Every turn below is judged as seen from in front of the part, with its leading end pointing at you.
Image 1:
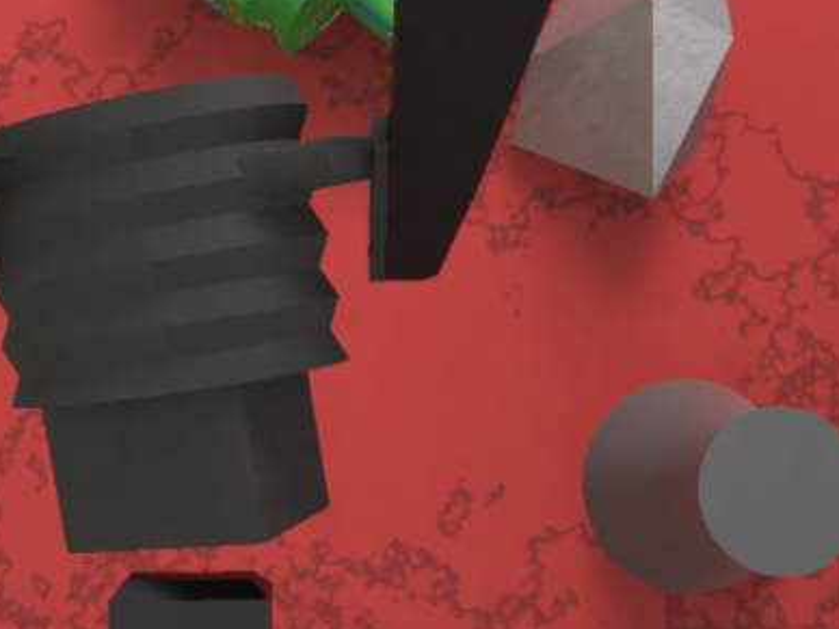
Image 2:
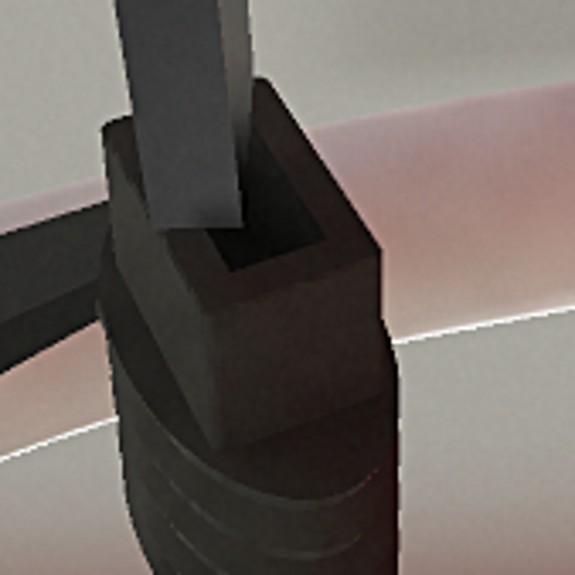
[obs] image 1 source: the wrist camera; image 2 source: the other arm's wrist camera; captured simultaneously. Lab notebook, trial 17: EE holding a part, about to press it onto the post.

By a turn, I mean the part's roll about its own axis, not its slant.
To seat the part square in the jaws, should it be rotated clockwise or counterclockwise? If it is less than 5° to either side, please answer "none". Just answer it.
clockwise

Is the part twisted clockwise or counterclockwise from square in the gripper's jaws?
counterclockwise
